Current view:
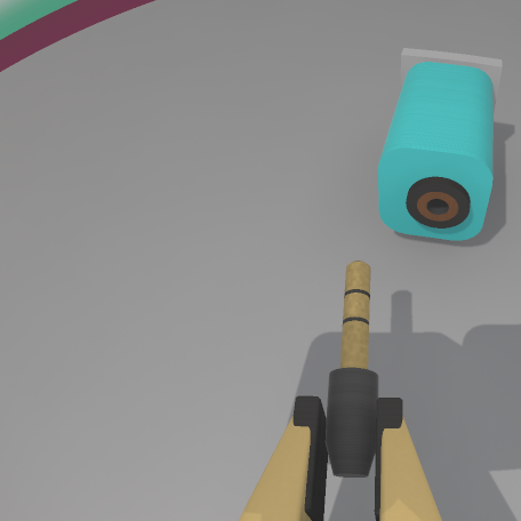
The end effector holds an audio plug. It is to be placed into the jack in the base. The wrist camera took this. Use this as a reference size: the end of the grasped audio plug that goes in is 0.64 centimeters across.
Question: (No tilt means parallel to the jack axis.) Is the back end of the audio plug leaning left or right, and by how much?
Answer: Right, 10°

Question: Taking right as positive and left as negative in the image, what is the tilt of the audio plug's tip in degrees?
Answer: -10°

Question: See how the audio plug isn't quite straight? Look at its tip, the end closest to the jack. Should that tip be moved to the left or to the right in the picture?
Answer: Right

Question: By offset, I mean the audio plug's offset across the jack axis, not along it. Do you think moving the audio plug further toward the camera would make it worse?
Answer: Yes

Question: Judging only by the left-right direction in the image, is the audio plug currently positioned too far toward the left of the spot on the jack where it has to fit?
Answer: Yes

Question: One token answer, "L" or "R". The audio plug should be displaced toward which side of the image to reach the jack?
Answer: R
